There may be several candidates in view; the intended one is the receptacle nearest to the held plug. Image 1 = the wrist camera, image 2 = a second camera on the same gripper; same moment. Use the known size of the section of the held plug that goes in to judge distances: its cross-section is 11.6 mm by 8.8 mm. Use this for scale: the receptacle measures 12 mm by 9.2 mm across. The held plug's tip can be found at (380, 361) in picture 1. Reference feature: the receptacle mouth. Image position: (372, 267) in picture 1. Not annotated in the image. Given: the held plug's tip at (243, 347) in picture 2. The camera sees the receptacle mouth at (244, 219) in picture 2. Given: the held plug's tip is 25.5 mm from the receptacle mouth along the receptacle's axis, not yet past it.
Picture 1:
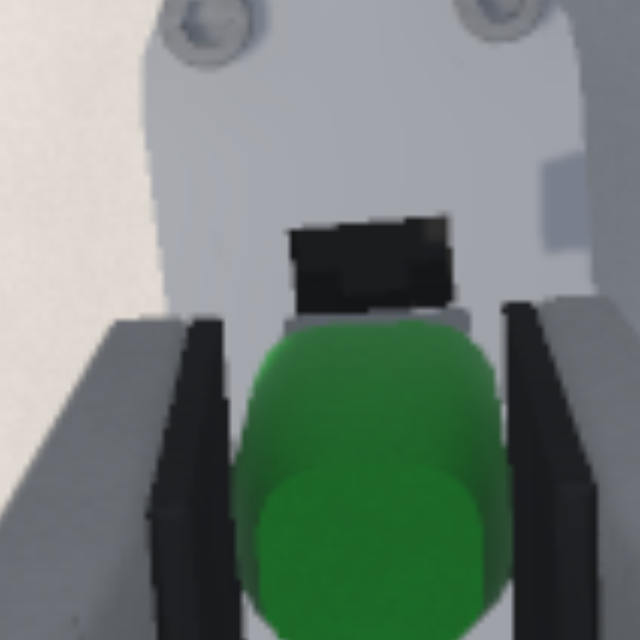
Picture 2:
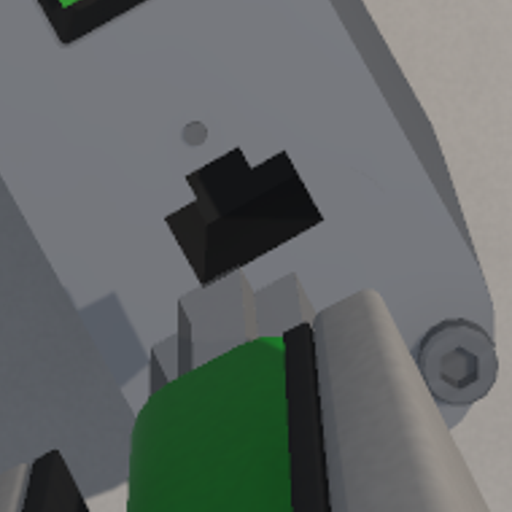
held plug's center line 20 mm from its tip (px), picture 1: (376, 455)
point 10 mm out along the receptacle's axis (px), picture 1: (375, 300)
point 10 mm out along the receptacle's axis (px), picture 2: (243, 264)
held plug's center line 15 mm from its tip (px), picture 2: (251, 449)
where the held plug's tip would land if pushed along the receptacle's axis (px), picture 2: (243, 219)
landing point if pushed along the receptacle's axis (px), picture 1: (373, 267)
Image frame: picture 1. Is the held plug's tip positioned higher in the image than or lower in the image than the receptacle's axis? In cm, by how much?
0.00 cm
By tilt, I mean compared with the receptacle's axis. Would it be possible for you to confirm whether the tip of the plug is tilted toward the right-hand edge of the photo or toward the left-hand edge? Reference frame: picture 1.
It is tilted toward the right-hand edge.
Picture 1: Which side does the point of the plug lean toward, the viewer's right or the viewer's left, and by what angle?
The viewer's right, 2°
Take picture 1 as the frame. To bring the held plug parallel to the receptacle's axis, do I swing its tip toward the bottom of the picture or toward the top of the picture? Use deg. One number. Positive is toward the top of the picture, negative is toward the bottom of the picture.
1
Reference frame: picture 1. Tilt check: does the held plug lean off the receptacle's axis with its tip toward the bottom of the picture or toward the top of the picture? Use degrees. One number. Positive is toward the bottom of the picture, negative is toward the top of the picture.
1
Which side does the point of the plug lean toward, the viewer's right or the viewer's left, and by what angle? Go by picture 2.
The viewer's left, 2°
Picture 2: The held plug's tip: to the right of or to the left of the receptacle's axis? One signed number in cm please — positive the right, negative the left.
0.00
